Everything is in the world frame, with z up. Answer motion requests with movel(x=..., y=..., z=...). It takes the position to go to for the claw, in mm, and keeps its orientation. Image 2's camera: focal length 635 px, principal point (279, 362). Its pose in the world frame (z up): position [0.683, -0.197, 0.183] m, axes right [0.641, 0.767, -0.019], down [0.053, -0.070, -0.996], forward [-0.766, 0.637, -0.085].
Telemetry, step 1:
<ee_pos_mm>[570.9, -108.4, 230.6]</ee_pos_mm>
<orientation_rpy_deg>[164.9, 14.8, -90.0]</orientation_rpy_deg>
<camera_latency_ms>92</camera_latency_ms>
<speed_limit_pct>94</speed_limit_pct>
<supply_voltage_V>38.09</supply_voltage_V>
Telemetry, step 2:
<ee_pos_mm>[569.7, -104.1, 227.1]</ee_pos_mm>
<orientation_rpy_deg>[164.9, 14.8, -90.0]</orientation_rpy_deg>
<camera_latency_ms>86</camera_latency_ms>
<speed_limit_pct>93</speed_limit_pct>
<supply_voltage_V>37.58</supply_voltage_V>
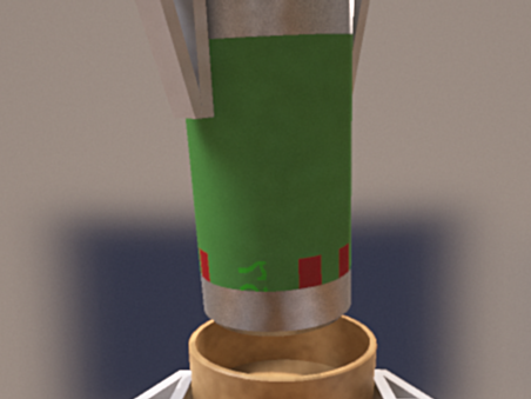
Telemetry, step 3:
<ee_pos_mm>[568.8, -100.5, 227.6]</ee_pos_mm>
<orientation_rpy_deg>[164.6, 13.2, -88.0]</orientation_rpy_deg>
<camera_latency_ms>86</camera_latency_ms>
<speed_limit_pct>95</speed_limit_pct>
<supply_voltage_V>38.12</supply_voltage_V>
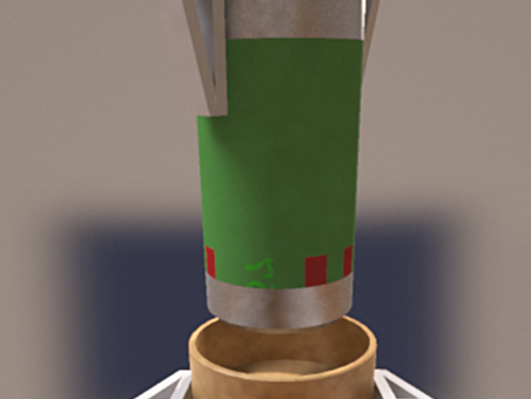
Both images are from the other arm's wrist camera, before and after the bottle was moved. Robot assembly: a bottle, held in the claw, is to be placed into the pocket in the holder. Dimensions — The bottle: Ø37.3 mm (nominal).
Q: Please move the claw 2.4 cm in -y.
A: movel(x=568.8, y=-124.5, z=227.6)
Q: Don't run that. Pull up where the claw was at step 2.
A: [569.7, -104.1, 227.1]
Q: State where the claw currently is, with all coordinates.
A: [568.8, -100.5, 227.6]
